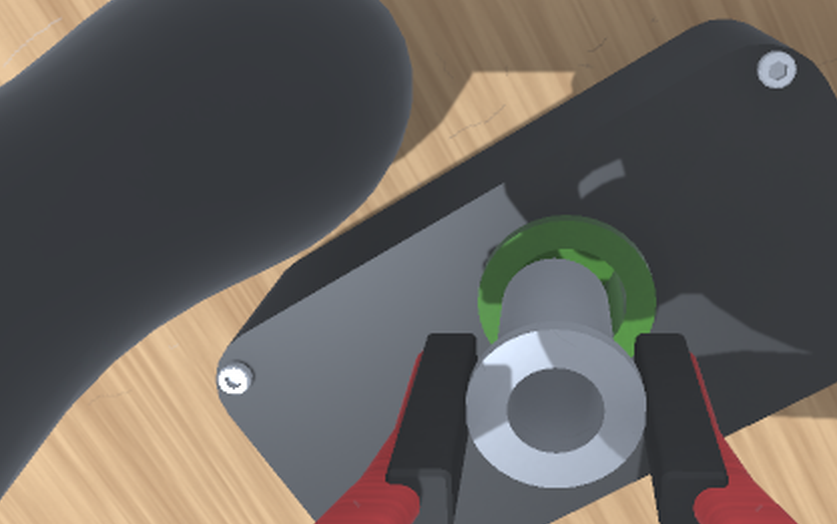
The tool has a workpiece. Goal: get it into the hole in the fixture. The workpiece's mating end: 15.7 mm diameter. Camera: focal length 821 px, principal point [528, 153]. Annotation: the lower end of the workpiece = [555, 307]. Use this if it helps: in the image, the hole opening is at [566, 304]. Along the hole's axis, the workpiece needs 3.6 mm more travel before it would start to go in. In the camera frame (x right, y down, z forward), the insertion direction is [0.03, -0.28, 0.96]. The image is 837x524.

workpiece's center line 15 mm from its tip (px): [555, 360]
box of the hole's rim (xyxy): [507, 249, 626, 357]
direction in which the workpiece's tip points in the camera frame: [0.03, -0.28, 0.96]
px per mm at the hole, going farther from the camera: 6.0
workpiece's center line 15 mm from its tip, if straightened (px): [555, 360]
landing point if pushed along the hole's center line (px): [555, 296]
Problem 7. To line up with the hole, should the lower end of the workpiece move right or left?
right
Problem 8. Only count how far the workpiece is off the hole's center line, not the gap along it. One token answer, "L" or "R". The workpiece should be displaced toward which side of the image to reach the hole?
R
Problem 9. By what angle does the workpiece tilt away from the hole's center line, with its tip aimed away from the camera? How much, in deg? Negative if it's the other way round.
0
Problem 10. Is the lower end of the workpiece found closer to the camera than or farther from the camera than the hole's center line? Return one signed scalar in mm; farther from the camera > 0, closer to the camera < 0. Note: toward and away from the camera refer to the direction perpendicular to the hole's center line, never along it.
-1
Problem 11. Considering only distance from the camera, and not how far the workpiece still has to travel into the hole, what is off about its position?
It is too close to the camera
